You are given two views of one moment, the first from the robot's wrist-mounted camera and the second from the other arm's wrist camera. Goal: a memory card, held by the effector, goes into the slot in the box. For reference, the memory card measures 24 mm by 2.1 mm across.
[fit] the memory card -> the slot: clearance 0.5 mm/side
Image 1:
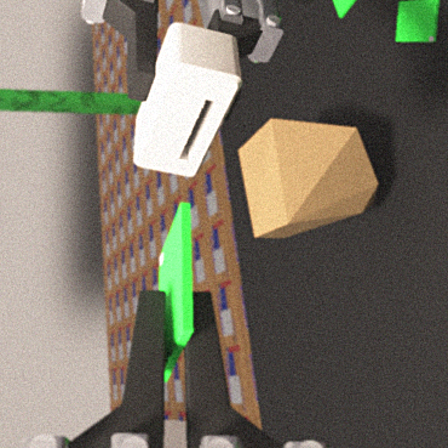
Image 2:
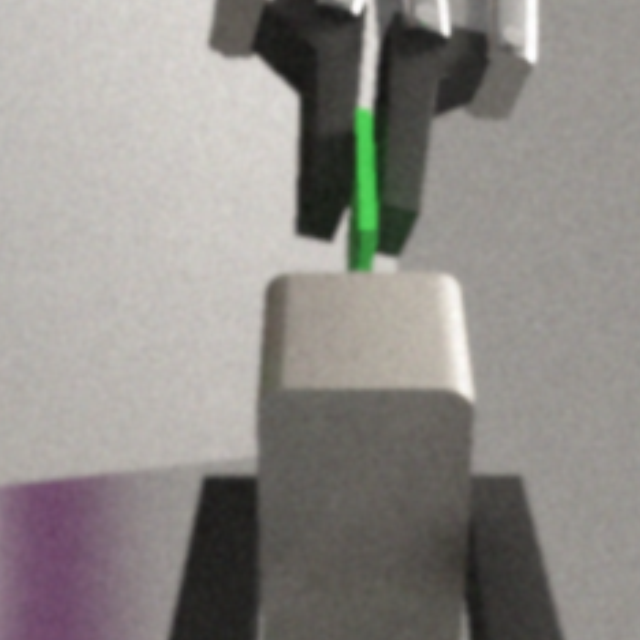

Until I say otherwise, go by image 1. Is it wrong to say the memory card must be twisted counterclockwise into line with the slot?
Yes
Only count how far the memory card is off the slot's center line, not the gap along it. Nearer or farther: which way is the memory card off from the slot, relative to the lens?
Farther
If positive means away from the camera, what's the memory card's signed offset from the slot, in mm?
+4.7 mm
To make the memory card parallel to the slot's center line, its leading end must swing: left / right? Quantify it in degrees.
0.0°
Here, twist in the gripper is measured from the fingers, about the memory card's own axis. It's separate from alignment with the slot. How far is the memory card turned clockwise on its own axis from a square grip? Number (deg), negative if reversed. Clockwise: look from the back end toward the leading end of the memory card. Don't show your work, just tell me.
11.8
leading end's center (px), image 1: [174, 231]
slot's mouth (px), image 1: [197, 132]
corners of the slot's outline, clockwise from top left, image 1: [206, 99], [217, 102], [189, 161], [179, 159]
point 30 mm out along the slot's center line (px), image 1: [200, 220]
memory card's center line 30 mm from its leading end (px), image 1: [174, 348]
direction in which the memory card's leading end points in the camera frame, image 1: [0.02, -0.66, 0.75]
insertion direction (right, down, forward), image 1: [0.02, -0.66, 0.75]
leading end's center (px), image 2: [361, 306]
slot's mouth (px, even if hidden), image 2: [323, 428]
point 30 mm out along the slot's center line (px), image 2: [325, 266]
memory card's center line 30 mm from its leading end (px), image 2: [358, 183]
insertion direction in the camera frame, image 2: [0.00, 0.44, -0.90]
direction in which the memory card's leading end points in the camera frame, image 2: [0.00, 0.44, -0.90]
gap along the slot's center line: 29.9 mm
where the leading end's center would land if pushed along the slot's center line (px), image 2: [366, 472]
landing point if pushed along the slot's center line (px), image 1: [174, 144]
